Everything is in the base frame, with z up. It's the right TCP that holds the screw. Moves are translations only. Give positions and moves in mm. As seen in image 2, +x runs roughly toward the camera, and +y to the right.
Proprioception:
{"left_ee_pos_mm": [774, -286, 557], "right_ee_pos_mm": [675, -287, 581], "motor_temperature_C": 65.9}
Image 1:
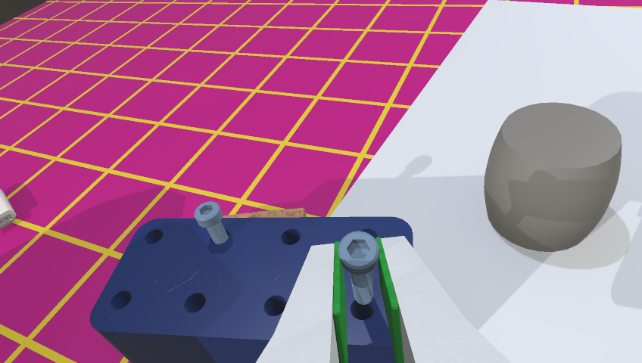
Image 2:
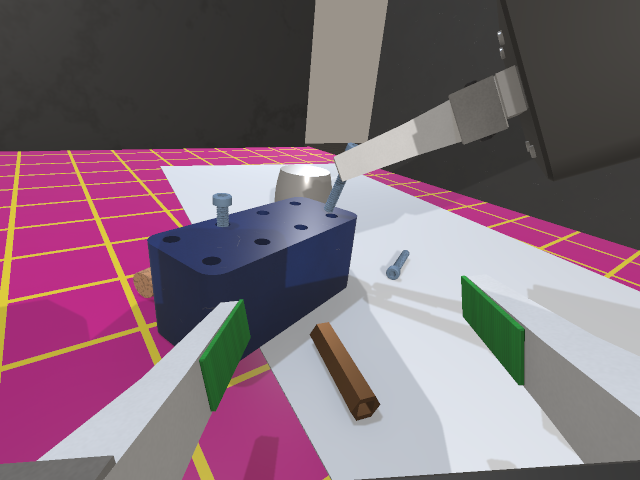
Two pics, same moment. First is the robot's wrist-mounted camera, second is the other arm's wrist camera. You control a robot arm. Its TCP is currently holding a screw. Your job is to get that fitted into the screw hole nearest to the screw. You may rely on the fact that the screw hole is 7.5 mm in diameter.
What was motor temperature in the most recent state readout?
65.9 C

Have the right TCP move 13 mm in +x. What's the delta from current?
[13, 0, 0]
